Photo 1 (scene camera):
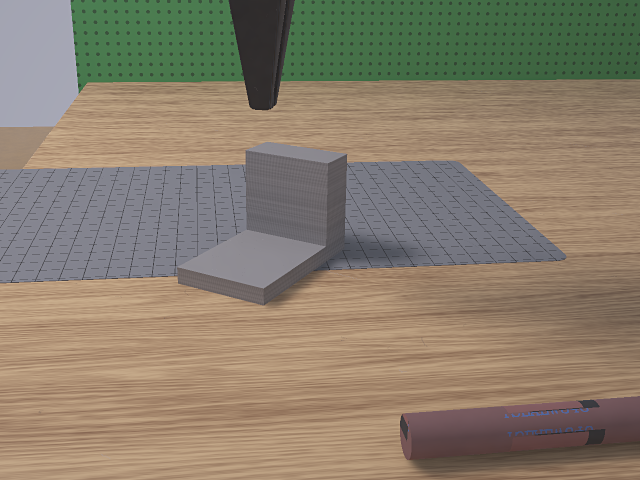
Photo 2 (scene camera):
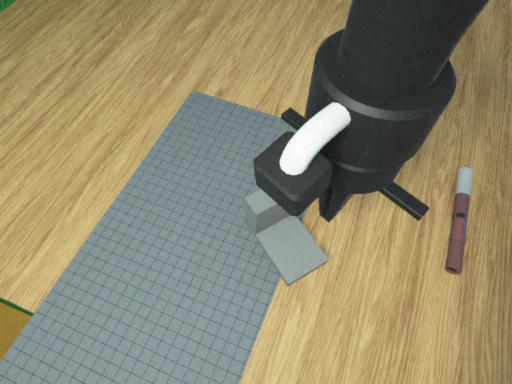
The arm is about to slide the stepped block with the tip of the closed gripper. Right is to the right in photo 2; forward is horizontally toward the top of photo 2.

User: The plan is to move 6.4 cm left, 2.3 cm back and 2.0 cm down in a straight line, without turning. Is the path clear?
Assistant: Yes.
